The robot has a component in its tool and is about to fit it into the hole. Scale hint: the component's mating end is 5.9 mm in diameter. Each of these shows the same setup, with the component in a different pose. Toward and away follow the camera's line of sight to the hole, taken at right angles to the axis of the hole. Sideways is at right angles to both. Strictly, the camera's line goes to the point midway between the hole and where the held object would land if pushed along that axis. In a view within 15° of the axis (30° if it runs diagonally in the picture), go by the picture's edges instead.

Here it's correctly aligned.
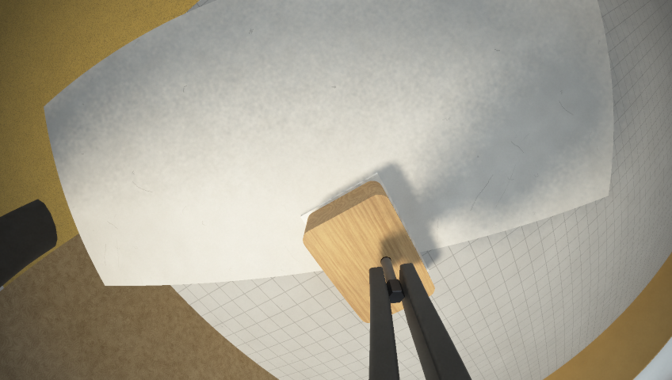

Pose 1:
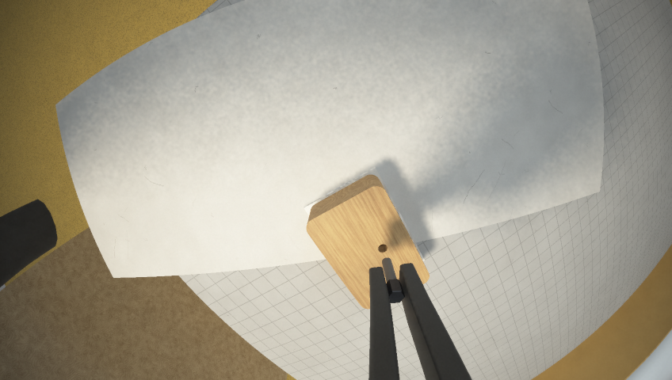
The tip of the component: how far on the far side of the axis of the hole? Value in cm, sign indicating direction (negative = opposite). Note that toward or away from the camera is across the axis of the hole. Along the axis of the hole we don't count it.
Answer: 0.01

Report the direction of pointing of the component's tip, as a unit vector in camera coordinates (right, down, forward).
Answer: [0.02, -0.31, 0.95]

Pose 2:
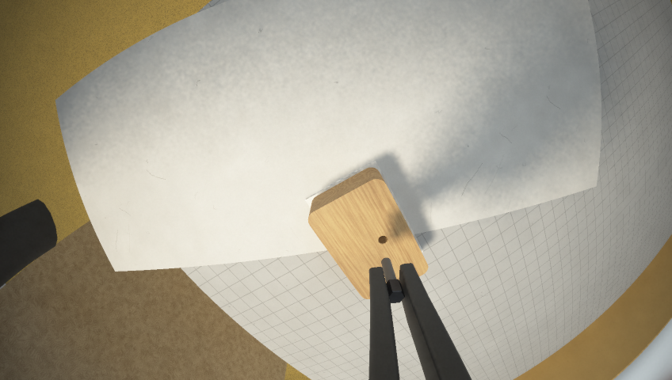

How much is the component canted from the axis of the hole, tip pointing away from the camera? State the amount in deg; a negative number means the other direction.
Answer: 2

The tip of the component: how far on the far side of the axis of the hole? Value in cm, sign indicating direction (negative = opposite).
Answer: 0.21

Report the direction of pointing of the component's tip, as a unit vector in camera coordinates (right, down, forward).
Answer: [0.00, -0.31, 0.95]

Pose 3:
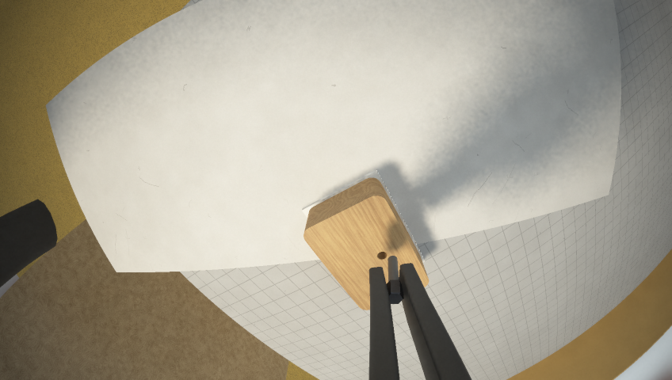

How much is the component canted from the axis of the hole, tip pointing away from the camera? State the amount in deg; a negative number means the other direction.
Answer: 4

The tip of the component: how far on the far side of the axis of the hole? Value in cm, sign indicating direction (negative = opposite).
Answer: -0.32

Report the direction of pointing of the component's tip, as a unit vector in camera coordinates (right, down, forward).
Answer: [0.14, -0.37, 0.92]

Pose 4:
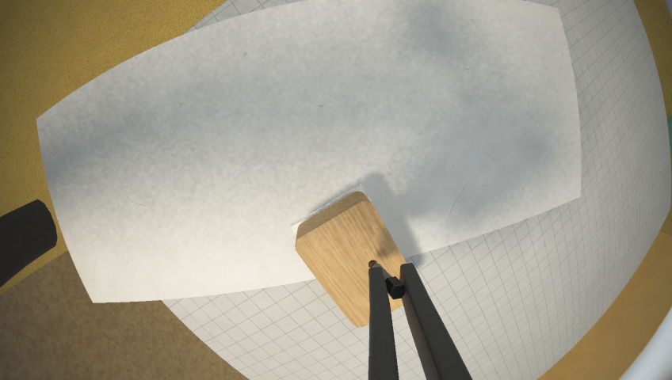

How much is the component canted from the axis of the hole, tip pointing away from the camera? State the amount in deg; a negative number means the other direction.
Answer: 3

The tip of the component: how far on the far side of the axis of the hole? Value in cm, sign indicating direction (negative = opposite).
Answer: -0.32

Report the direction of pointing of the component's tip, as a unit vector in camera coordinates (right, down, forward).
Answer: [-0.18, -0.10, 0.98]

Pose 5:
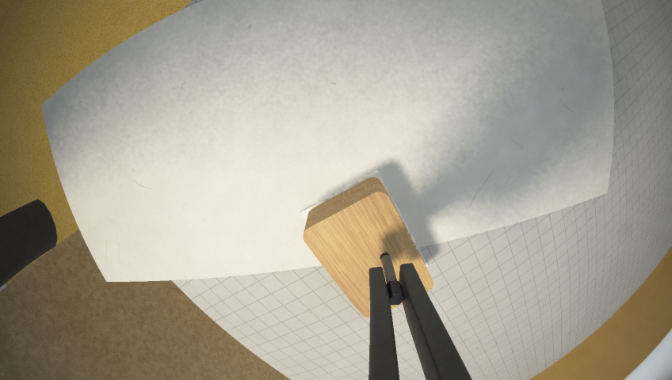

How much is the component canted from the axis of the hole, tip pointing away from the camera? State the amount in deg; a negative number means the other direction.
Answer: -5

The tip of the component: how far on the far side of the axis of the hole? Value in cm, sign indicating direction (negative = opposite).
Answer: -0.13

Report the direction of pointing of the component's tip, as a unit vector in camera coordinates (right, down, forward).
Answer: [-0.01, -0.42, 0.91]

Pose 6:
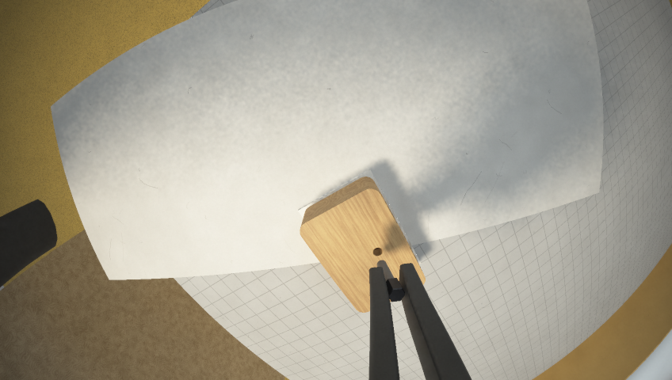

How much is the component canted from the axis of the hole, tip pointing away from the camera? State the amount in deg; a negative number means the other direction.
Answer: 4

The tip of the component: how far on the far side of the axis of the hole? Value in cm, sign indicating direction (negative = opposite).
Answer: 0.14

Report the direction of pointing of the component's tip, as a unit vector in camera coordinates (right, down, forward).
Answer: [-0.08, -0.22, 0.97]

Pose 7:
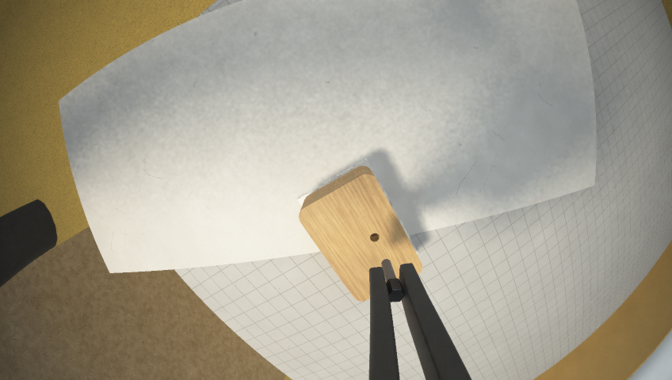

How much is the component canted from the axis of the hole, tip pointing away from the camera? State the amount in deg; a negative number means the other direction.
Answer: 2

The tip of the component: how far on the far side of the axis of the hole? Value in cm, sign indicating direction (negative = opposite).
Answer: 0.88

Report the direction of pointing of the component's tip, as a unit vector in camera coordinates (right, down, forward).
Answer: [0.01, -0.25, 0.97]
